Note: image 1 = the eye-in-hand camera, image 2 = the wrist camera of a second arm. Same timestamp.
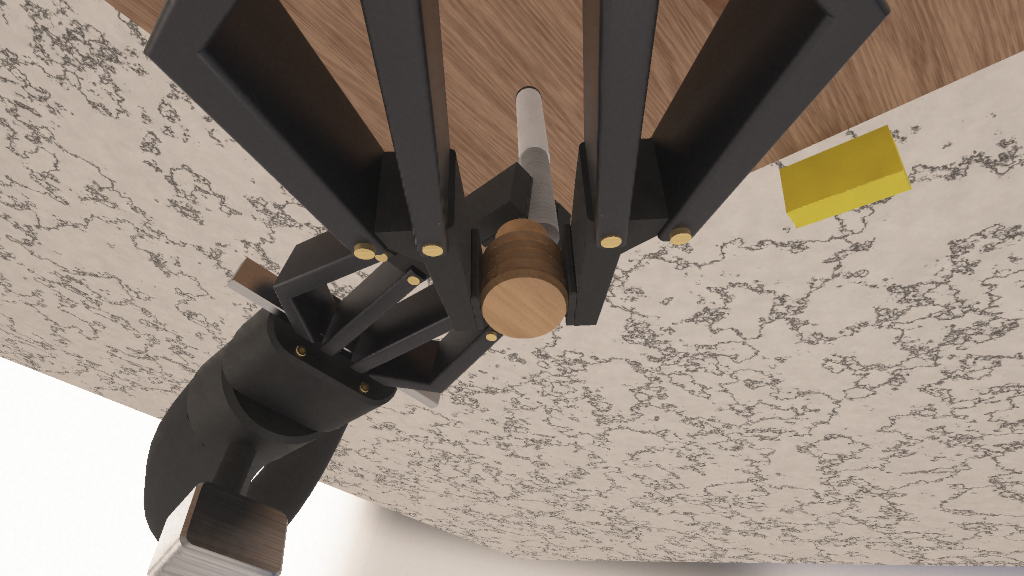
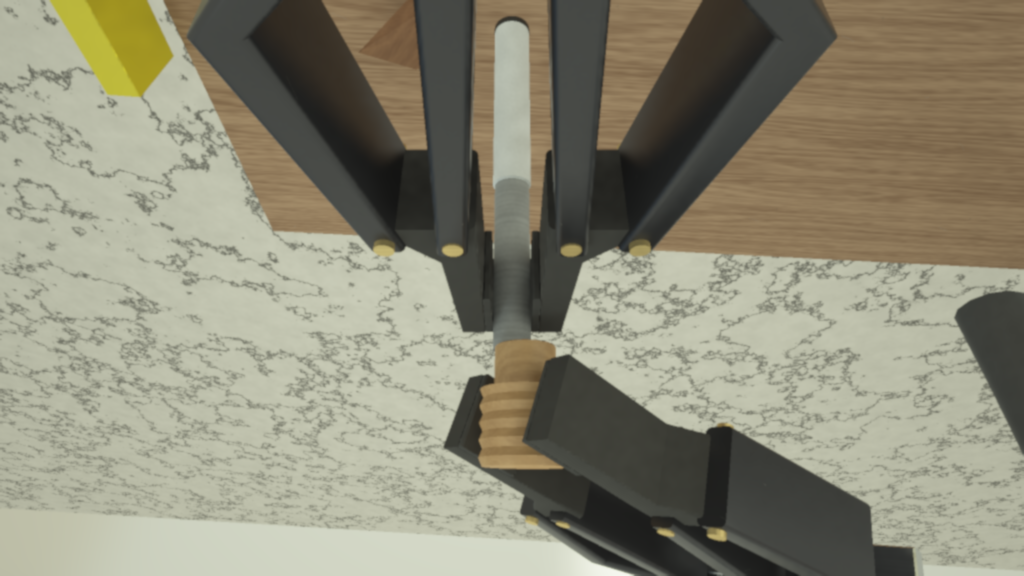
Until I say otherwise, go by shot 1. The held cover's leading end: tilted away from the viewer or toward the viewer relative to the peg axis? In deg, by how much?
1° toward
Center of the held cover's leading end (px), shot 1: (521, 240)
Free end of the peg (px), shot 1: (542, 237)
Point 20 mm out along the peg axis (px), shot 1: (545, 275)
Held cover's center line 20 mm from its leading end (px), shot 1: (523, 279)
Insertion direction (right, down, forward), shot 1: [-0.01, -0.64, 0.77]
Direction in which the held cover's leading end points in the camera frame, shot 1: [-0.01, -0.65, 0.76]
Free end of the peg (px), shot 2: (511, 350)
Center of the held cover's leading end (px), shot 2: (525, 346)
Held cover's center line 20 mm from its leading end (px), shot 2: (525, 417)
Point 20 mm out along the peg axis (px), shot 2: (511, 418)
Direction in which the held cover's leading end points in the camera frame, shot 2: [0.01, -0.94, 0.35]
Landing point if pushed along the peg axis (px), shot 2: (525, 345)
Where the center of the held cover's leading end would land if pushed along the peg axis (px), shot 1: (521, 240)
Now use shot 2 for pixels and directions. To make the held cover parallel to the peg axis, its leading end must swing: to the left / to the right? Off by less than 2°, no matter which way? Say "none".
none
